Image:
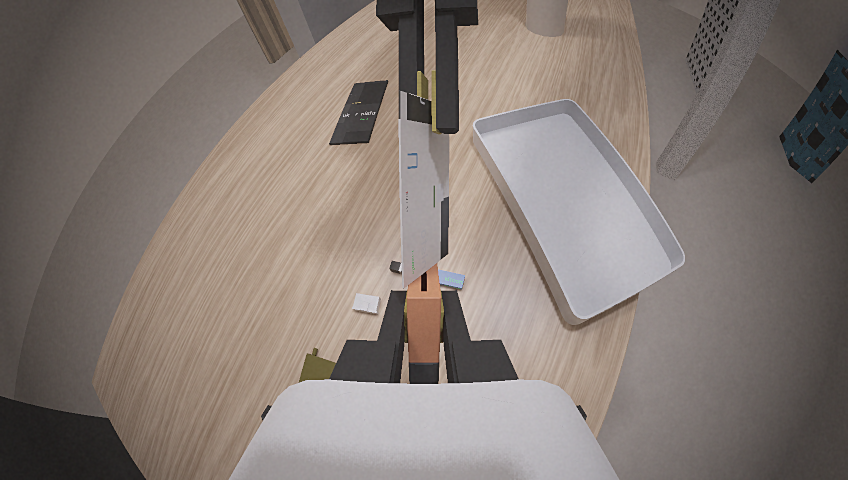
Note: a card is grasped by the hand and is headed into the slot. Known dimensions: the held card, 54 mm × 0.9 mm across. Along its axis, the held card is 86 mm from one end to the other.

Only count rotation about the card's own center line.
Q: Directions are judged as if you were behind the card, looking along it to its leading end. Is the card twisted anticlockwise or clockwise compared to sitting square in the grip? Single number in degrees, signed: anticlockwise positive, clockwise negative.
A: -14
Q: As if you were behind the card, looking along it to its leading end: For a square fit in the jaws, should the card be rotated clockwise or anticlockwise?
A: Anticlockwise
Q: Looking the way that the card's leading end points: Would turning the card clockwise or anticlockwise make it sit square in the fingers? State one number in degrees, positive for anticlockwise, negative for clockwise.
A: +14
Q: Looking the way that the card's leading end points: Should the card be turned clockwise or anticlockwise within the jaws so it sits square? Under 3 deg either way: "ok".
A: Anticlockwise
